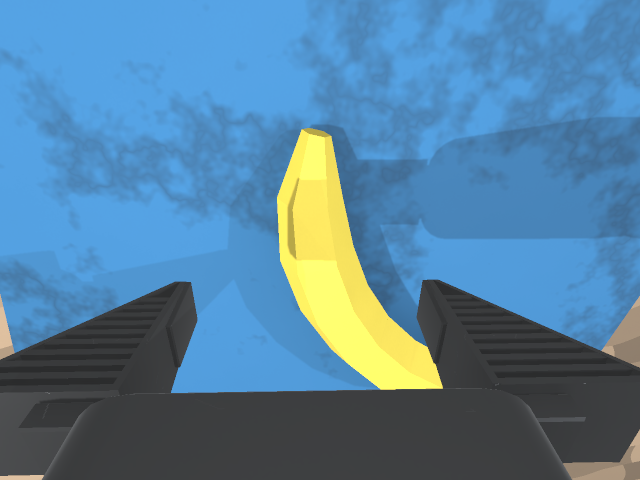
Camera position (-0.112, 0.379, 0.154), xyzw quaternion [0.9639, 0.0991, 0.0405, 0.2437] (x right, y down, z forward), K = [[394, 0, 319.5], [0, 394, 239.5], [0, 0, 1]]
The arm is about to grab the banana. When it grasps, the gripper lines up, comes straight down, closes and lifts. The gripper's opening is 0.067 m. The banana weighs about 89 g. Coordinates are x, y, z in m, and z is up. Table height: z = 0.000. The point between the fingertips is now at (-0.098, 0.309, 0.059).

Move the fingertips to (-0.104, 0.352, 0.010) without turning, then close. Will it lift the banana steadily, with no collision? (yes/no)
no

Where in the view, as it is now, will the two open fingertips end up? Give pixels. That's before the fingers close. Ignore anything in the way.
(219, 116) and (407, 117)

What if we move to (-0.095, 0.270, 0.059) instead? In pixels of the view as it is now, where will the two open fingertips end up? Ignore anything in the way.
(194, 391) and (388, 388)

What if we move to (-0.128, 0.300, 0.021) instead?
(137, 246) and (313, 245)
